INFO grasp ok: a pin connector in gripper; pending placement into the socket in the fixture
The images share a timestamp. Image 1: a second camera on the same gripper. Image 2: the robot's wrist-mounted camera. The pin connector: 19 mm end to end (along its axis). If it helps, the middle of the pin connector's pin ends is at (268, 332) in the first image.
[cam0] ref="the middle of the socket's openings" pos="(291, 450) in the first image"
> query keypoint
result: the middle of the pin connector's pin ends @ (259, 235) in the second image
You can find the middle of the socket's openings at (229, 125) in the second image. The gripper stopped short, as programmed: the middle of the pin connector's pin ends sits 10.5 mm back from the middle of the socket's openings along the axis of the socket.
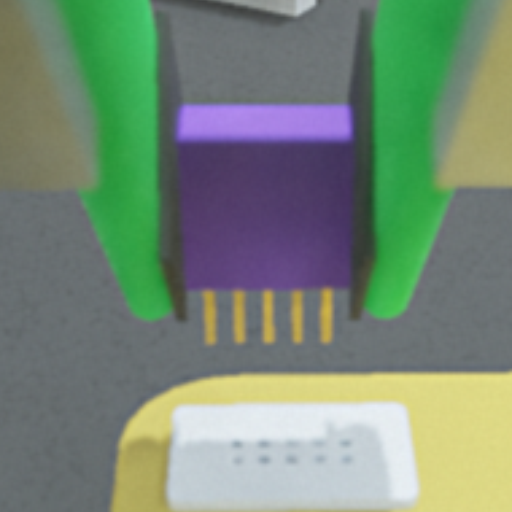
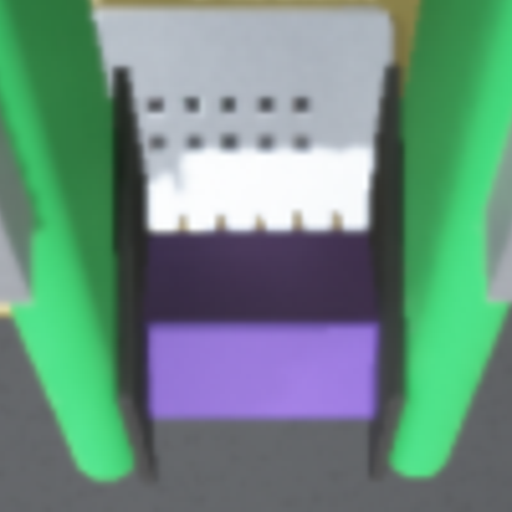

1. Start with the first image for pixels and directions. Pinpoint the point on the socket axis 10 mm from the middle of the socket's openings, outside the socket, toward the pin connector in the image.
(291, 357)
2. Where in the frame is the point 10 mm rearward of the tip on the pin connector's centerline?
(267, 227)
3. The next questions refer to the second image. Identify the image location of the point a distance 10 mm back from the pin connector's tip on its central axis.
(260, 303)
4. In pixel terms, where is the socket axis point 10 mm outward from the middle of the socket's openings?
(228, 183)
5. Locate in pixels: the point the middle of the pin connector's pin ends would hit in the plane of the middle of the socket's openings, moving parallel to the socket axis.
(258, 172)
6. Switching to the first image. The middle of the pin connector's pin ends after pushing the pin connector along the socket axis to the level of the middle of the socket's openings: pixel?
(269, 429)
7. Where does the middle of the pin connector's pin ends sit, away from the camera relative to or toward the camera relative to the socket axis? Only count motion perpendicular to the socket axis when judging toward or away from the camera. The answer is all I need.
away
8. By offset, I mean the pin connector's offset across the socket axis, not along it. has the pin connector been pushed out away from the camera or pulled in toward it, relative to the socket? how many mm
pushed out away from the camera, 3.3 mm
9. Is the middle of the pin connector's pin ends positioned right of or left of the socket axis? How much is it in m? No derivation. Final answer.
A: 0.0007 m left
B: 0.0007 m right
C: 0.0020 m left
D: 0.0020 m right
C
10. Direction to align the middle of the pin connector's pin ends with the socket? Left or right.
right
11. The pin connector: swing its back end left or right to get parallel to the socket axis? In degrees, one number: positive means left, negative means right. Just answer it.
0
